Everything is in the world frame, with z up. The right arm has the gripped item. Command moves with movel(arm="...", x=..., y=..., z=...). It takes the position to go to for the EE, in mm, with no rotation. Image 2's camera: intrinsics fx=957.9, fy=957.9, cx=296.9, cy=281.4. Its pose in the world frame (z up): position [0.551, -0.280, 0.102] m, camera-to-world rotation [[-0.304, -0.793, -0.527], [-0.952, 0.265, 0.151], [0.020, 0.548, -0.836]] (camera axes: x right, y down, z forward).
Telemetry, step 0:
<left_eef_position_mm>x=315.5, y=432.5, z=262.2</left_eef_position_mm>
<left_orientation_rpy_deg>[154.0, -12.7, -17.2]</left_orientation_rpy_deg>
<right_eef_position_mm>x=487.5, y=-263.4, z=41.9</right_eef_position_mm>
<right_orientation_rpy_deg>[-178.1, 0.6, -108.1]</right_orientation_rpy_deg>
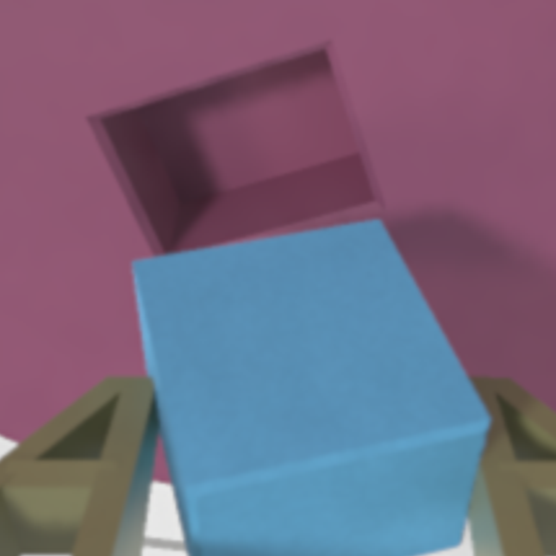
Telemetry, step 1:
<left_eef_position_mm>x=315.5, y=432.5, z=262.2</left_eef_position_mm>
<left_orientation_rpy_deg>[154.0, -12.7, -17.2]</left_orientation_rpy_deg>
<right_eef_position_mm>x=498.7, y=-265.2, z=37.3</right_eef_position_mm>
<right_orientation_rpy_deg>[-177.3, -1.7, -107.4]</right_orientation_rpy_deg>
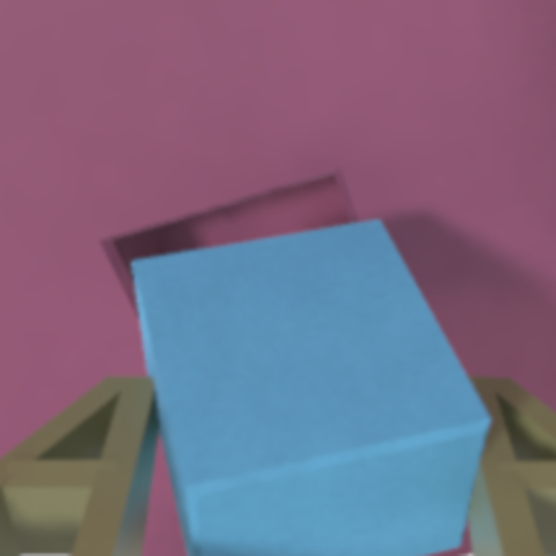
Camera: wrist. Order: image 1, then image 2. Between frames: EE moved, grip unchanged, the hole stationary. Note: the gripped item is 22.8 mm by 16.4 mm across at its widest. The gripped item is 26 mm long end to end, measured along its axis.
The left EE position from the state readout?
x=315.5, y=432.5, z=262.2
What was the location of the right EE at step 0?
x=487.5, y=-263.4, z=41.9
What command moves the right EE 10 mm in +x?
movel(arm="right", x=508.7, y=-265.2, z=37.3)
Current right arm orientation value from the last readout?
[-177.3, -1.7, -107.4]
